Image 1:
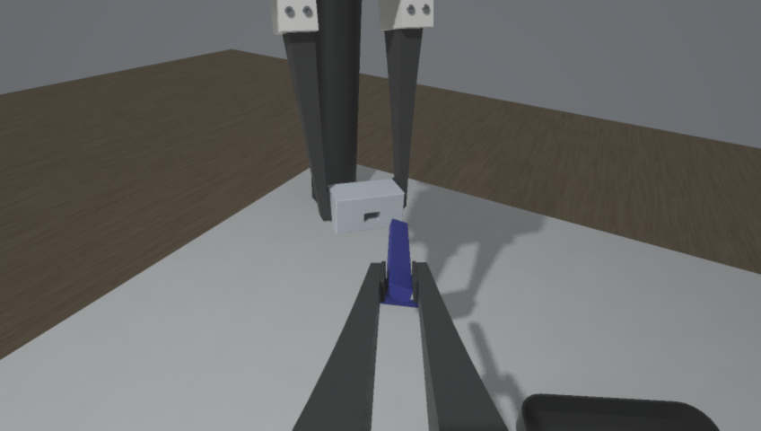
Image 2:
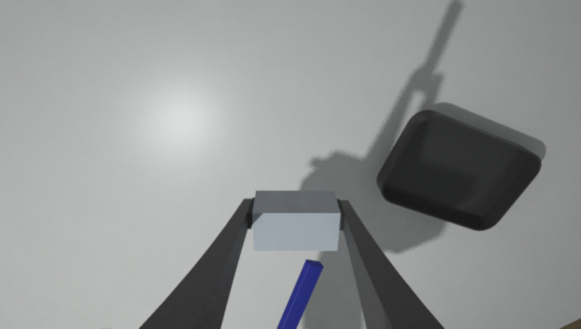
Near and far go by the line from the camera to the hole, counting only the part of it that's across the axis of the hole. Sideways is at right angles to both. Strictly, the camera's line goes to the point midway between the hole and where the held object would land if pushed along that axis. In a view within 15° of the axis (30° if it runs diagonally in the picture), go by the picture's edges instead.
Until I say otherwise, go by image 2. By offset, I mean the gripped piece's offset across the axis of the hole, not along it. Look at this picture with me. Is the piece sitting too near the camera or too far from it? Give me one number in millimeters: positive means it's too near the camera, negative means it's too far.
+1.3 mm

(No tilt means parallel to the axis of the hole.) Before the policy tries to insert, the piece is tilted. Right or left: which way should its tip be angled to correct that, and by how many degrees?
Left, 20 degrees

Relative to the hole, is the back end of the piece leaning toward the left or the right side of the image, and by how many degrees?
Toward the left side, 20 degrees

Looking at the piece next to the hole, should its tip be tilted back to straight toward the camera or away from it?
Its tip should be tilted back toward the camera.

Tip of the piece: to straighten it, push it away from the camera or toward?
Toward

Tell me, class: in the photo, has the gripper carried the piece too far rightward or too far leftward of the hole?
It has carried it too far rightward.

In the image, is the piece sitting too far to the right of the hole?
Yes
